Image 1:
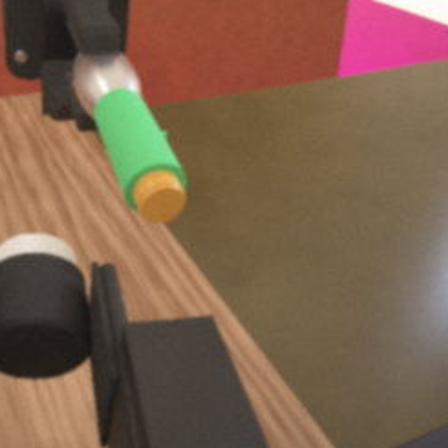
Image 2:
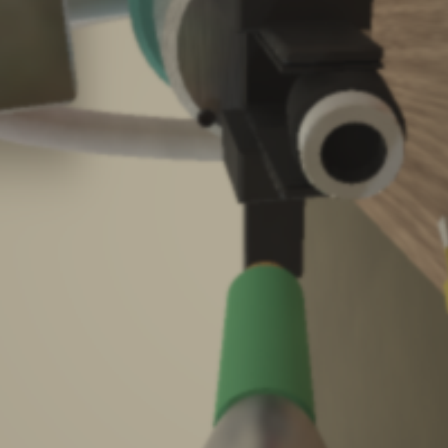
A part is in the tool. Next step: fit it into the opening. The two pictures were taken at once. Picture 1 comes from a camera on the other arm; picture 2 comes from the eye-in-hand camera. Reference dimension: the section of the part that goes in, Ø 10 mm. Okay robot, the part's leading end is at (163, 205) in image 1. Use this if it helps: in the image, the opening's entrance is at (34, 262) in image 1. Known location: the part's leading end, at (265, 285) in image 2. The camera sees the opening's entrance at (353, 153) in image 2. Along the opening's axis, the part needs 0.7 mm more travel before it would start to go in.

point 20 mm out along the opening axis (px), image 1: (34, 204)
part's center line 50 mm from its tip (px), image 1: (110, 93)
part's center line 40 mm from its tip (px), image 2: (264, 431)
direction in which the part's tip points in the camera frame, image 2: [-0.06, -0.37, 0.93]
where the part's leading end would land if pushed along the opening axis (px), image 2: (265, 282)
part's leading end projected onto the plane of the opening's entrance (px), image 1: (164, 208)
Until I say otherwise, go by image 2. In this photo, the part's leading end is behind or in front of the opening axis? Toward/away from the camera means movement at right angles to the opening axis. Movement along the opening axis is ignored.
behind
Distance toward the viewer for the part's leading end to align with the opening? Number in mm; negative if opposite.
24
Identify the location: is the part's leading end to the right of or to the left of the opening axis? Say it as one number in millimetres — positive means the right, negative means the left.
-19
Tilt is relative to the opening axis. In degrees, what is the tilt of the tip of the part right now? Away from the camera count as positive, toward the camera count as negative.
+5°
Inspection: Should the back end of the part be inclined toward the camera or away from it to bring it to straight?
The back end should be inclined 5° away from the camera.
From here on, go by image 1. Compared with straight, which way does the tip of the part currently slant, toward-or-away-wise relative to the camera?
Away from the camera
